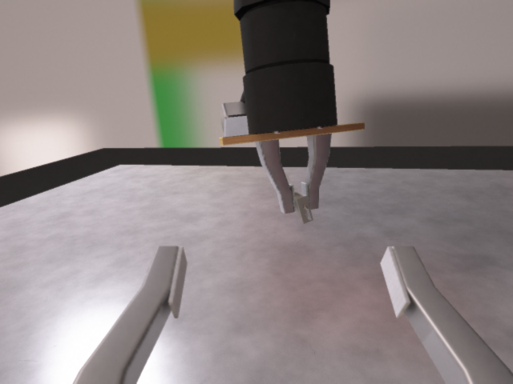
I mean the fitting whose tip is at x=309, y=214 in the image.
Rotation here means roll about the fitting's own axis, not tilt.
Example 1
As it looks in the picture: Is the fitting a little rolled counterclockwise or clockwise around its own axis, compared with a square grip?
Counterclockwise
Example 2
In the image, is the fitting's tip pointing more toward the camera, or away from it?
Toward
